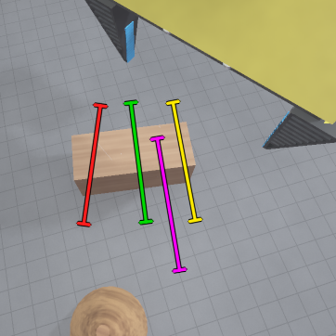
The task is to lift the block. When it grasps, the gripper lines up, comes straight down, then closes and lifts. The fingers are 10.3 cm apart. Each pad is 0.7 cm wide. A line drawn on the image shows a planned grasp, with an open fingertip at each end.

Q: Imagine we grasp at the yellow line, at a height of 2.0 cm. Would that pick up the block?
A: Yes.
